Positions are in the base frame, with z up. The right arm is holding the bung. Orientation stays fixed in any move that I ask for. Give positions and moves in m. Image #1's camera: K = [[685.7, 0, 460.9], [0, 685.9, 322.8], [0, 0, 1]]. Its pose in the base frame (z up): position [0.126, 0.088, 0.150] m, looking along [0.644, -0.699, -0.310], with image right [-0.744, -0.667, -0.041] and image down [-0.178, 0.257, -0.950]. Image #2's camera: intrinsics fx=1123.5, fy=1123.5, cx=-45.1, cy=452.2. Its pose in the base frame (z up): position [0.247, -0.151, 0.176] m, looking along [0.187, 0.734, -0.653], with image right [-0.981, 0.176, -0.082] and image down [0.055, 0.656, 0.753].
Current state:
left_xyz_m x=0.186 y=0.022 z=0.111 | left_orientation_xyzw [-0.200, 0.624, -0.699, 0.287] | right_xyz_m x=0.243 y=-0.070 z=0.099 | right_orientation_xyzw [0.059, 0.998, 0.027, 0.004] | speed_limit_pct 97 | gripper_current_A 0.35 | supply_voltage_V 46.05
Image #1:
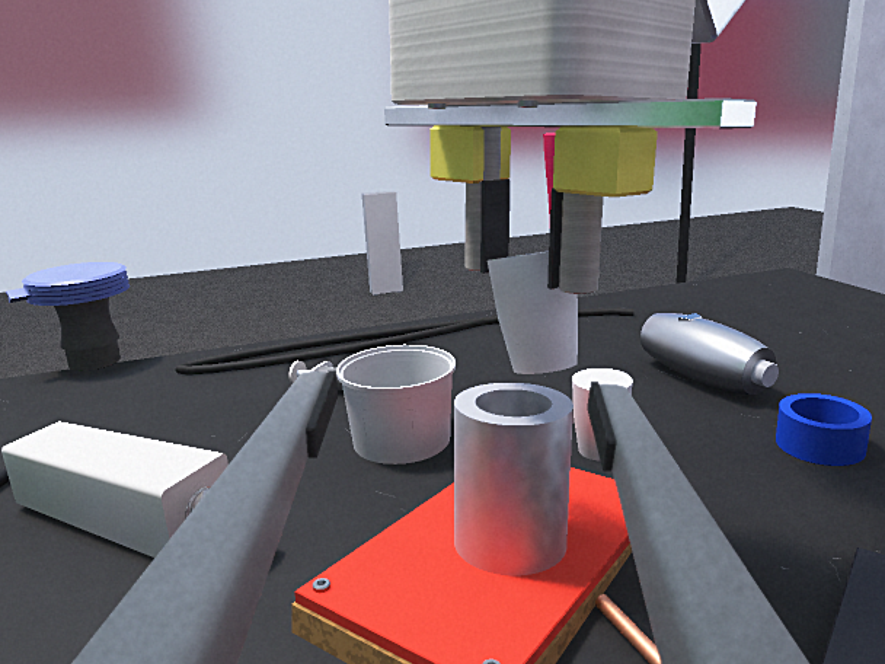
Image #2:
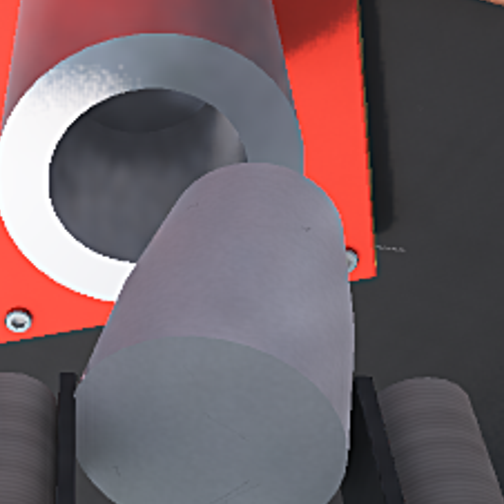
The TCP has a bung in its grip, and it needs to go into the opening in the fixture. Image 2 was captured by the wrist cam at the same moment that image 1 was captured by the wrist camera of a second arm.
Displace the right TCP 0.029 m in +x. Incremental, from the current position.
x=0.029 y=0.000 z=0.000
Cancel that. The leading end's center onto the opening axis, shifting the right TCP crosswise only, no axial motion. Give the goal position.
x=0.255 y=-0.070 z=0.099
